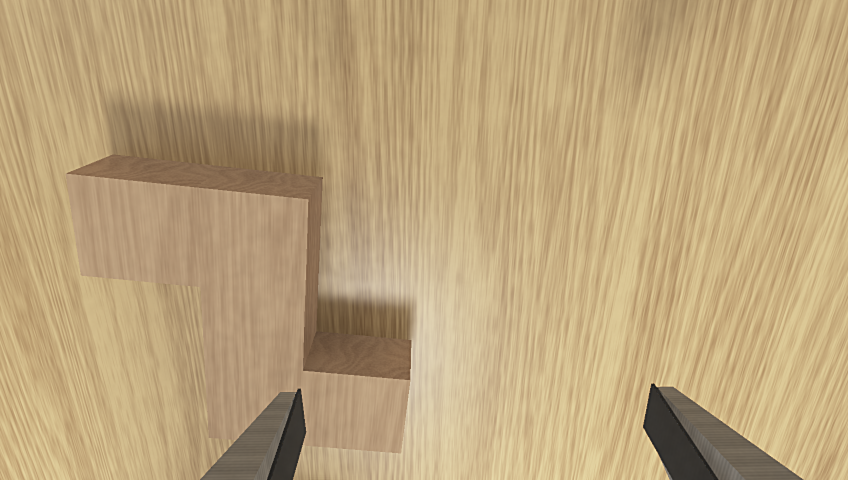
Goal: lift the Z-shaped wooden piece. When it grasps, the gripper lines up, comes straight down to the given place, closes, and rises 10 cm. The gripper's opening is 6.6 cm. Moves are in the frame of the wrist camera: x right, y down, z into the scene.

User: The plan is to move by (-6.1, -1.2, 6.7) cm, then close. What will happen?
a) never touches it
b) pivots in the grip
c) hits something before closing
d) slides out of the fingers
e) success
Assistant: e

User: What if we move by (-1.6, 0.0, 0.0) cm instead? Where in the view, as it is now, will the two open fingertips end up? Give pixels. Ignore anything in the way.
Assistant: (219, 410) and (562, 405)

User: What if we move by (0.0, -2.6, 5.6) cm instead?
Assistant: (347, 263) and (566, 260)

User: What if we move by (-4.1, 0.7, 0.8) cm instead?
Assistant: (114, 431) and (431, 427)

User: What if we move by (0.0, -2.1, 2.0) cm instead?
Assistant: (323, 292) and (609, 288)

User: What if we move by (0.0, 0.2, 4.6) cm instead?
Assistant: (342, 362) and (575, 359)

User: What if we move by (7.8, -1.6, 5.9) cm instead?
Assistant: (601, 294) and (815, 291)
